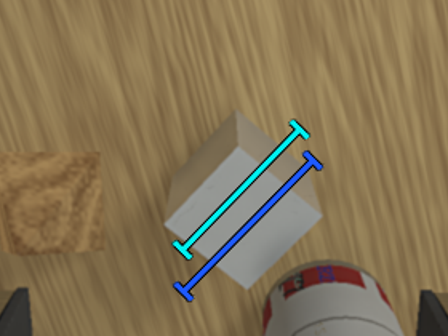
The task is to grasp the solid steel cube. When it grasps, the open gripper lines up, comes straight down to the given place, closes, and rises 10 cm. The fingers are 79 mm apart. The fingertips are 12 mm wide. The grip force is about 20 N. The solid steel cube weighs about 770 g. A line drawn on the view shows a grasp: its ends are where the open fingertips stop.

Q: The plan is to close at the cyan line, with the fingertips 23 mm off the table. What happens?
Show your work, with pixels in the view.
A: Open fingertips: (182, 250) and (299, 129)
Way in: clear.
The fingers overlap it by 23 mm from their tips.
Width at the pads: 45 mm
Once gripped, the pads press on it head-on.
Weight: about 770 g
Center of mass: (241, 194), 2 mm horizontally from the middle of where it's gripped
The pads can hold that.
Answer: It's held firmly, and lifts cleanly.
